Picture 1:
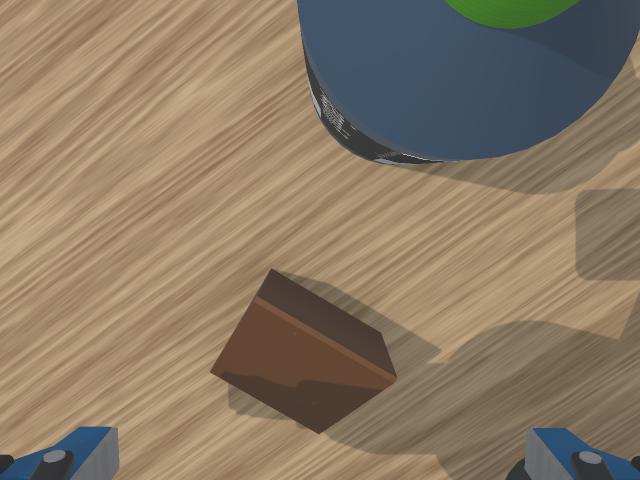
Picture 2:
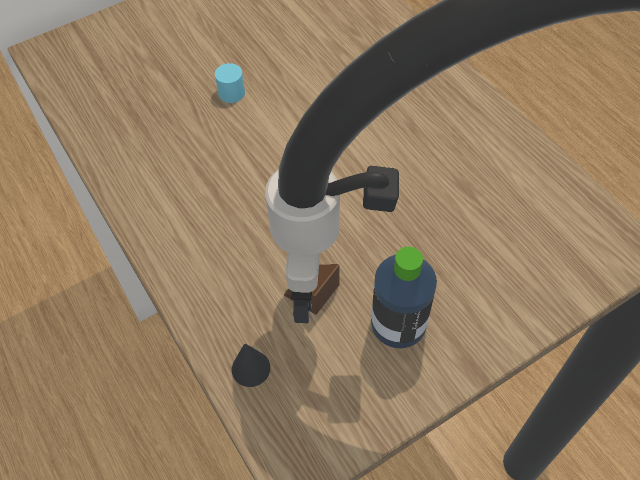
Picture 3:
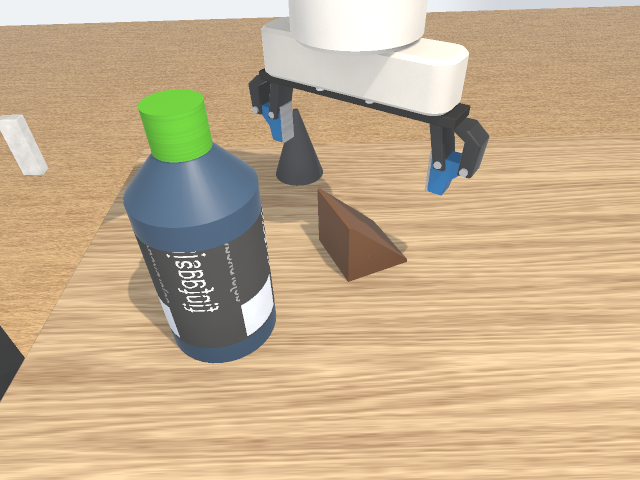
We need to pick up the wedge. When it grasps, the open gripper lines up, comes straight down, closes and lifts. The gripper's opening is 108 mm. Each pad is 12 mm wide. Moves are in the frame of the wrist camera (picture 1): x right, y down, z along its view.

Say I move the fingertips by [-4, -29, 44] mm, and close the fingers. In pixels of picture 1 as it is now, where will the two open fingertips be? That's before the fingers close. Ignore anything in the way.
[154, 316] and [466, 316]

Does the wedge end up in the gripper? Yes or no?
No
